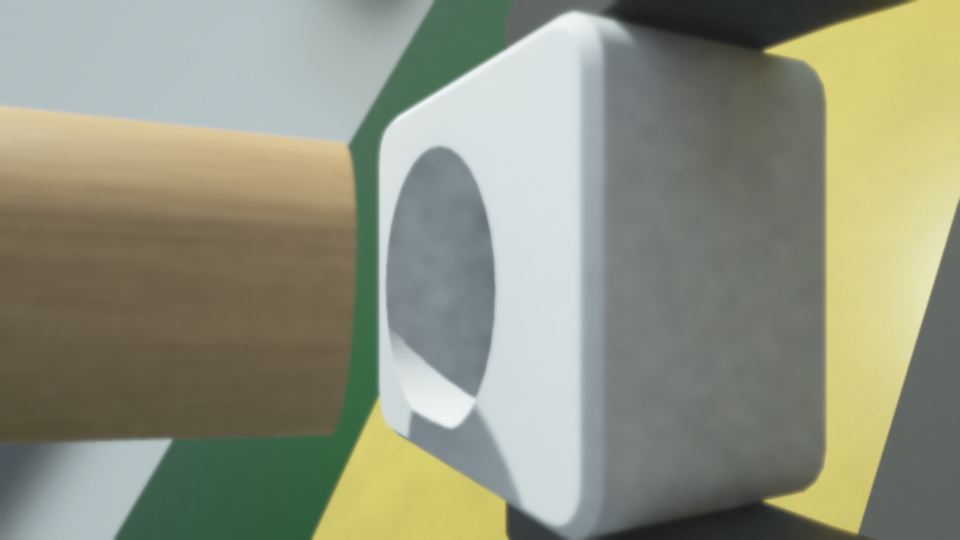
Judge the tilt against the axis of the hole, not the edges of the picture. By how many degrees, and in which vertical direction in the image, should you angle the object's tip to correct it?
3° up
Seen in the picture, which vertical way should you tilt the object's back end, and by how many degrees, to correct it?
Down, 3°
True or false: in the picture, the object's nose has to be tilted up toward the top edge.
True
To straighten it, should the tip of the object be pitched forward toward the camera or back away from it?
The tip should be pitched back away from the camera.
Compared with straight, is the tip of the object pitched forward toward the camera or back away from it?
The tip is pitched forward toward the camera.
